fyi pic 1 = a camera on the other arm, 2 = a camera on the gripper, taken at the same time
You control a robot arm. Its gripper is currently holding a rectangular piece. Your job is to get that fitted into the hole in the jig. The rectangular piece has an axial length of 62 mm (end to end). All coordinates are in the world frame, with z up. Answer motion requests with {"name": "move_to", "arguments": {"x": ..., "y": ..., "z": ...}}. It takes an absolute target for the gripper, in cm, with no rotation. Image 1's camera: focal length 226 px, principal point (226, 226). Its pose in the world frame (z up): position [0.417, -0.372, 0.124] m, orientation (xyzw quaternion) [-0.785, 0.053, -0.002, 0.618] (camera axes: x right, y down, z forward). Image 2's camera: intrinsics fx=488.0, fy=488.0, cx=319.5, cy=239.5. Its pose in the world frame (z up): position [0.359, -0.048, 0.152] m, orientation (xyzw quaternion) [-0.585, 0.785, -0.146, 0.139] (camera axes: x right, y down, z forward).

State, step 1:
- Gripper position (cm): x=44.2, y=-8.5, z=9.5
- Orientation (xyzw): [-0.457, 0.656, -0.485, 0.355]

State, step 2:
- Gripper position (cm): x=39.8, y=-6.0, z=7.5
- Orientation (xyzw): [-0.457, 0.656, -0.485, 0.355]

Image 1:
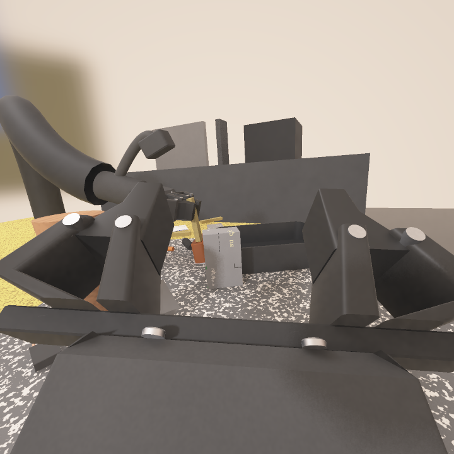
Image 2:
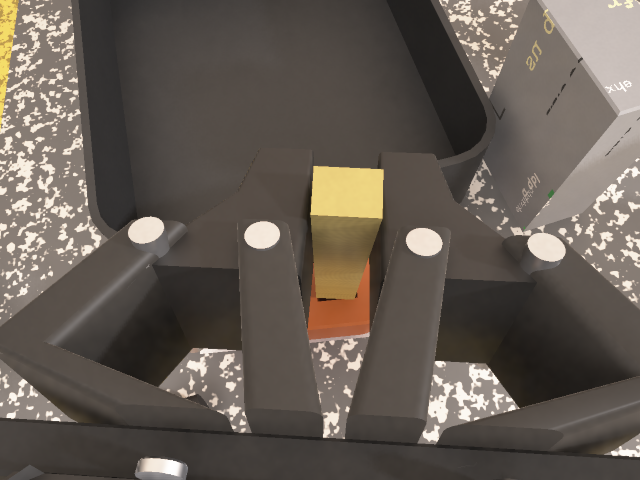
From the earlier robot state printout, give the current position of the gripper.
x=39.8, y=-6.0, z=7.5

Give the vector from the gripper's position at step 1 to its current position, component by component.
x=-4.4, y=2.5, z=-2.0
